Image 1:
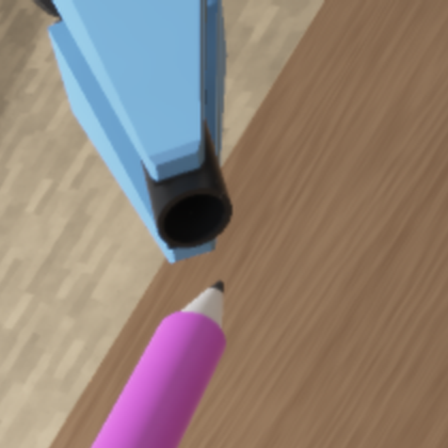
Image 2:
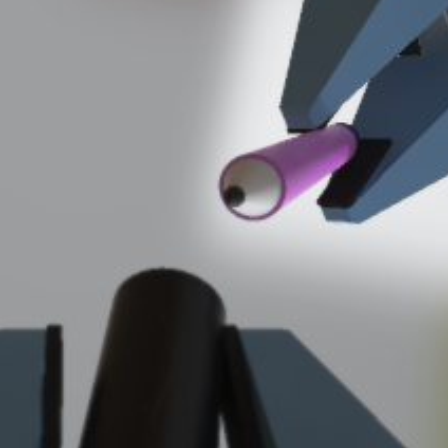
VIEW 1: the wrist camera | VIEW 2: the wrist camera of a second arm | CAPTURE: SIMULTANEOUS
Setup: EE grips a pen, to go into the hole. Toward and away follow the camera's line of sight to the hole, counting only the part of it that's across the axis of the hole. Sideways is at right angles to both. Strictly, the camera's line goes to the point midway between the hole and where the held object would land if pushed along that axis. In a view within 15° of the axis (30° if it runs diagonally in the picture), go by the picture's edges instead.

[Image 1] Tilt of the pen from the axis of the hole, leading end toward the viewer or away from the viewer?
away
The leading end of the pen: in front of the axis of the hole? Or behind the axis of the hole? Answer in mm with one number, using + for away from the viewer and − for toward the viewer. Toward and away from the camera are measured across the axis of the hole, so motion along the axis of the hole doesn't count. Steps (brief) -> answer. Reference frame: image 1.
Image 1: leading end at (220, 283), hole at (194, 219)
Image 2: leading end at (227, 199), hole at (168, 314)
Let g be the gap along the axis, d the offset away from image 1's camera, and s the offset to the right in image 1
s ≈ 1.4 mm
In image 1 it looks 11.2 mm out along the axis: 0.66 g + 0.75 d = 11.2
In image 2 it looks 5.8 mm across the axis (right is positive): -1.0 d = 5.8
Solving: g = 23.6 mm, d = -5.8 mm
So: -5.8
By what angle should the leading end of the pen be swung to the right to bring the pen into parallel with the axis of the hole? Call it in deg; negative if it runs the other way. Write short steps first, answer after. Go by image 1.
Leading end at (220, 283)
30 mm back along its center line: (160, 398)
If it were straight, that would be at (258, 424)
The difference has a component of 86.8 px to the left
At about 7.3 px/mm, that's 86.8 / 7.3 = 11.9 mm
Its rear end leans asin(11.9 / 30) = 23° that way, so its leading end points to the right
So: -23
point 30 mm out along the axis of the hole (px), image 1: (225, 336)
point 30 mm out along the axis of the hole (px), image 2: (188, 177)
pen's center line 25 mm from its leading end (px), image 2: (264, 181)
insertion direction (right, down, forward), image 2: [-0.18, 0.44, -0.88]
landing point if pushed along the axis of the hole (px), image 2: (219, 313)
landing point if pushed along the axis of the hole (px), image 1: (195, 192)
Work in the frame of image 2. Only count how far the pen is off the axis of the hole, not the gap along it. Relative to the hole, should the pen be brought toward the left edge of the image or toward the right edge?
It should be brought toward the left edge.
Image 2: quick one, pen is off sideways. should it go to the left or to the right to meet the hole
to the left
